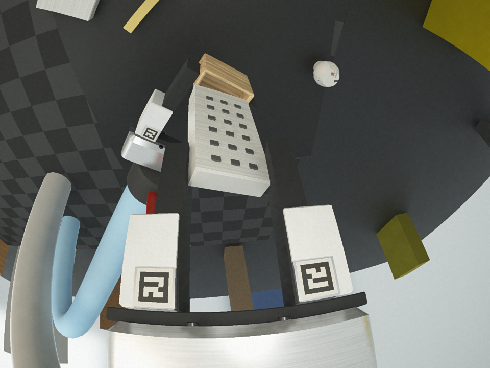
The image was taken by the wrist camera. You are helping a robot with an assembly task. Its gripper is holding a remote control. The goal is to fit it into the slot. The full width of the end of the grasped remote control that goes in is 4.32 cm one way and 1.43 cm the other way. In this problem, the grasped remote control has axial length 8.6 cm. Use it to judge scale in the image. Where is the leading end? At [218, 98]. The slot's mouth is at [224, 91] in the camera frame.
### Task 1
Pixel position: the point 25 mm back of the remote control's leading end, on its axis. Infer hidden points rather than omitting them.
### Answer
[220, 116]

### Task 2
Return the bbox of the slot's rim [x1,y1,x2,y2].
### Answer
[197, 73, 250, 108]

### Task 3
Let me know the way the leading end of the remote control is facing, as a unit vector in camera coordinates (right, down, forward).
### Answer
[-0.16, -0.77, 0.61]

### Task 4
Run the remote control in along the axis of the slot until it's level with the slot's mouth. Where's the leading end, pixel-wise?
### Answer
[217, 89]

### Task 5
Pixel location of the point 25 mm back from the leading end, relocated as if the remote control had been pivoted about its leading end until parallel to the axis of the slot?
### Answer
[220, 116]

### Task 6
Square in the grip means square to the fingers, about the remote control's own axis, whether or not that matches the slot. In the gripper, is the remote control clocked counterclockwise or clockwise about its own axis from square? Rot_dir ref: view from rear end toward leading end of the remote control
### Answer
clockwise

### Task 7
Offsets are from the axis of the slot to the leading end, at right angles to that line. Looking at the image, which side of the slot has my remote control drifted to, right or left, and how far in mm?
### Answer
Left, 5.8 mm

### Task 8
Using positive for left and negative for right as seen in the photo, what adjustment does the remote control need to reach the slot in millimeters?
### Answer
-5.8 mm

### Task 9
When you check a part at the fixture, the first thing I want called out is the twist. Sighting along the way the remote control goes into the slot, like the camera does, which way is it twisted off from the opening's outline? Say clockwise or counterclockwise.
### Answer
counterclockwise

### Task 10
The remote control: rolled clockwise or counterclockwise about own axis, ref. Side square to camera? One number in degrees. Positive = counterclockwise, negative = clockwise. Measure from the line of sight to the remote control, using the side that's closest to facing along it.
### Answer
-30

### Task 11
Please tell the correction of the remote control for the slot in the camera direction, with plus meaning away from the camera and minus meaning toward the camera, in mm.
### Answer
+3.7 mm

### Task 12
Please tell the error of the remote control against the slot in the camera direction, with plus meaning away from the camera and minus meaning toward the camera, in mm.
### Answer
-3.7 mm
